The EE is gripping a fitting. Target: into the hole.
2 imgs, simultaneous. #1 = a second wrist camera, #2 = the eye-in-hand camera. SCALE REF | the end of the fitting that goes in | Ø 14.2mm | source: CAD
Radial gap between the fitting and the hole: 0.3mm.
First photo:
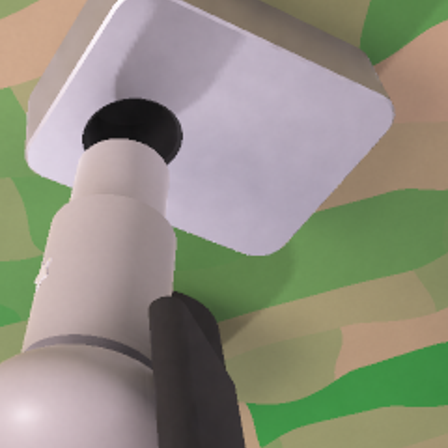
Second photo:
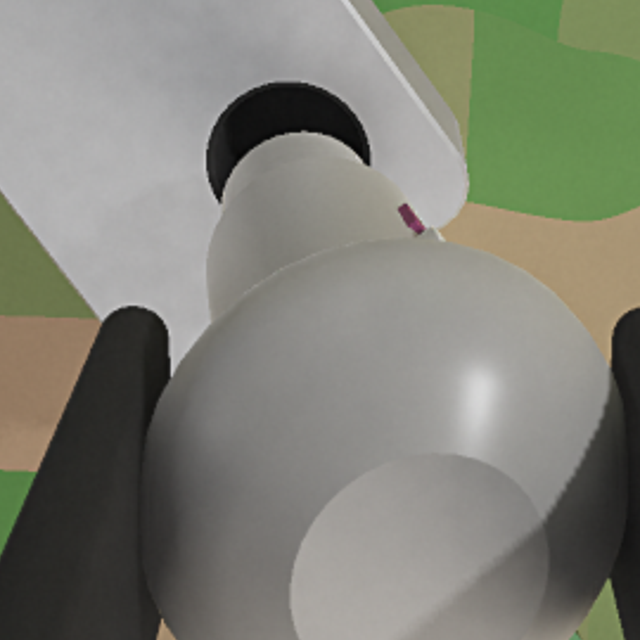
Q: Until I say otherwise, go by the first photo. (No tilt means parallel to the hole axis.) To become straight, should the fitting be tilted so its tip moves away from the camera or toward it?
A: It should be tilted so its tip moves away from the camera.
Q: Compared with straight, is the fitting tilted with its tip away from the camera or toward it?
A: It's tilted with its tip toward the camera.
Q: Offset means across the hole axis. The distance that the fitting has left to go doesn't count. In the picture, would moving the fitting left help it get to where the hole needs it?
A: No
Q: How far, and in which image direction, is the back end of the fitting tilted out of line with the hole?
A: 10° to the left
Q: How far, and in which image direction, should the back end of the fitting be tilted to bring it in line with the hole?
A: 10° to the right
